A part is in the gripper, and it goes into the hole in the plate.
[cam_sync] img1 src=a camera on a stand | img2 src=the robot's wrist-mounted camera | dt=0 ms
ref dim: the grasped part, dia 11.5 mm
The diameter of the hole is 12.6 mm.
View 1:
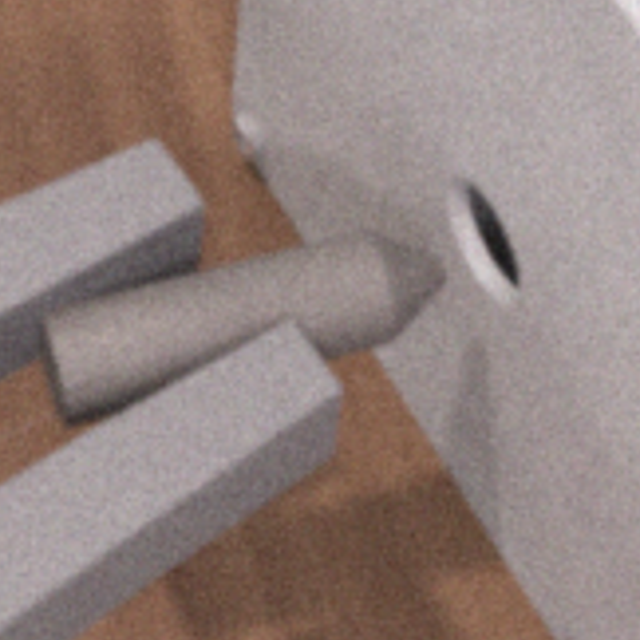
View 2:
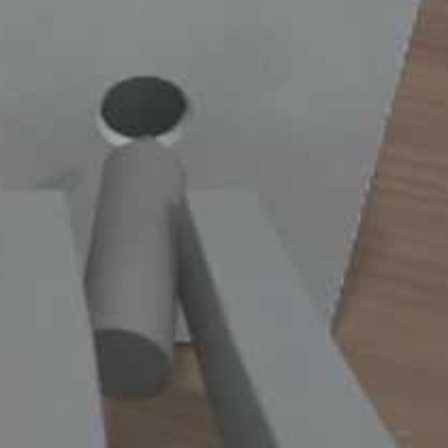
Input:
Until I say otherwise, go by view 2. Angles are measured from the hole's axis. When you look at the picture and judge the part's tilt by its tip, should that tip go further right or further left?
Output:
The tip should go further left.
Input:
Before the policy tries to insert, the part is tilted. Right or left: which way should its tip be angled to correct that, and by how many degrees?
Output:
Left, 10.4 degrees
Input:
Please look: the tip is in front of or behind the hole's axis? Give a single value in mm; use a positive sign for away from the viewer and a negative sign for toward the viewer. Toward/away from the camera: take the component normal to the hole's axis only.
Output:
2
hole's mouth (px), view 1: [483, 240]
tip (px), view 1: [442, 269]
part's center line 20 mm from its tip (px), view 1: [249, 319]
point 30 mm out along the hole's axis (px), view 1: [215, 362]
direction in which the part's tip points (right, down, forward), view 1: [0.96, -0.22, 0.17]
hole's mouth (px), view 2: [143, 114]
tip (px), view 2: [148, 143]
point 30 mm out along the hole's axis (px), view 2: [170, 265]
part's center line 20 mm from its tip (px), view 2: [136, 240]
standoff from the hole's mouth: 5 mm
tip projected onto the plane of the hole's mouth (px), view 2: [144, 123]
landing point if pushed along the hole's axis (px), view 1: [483, 251]
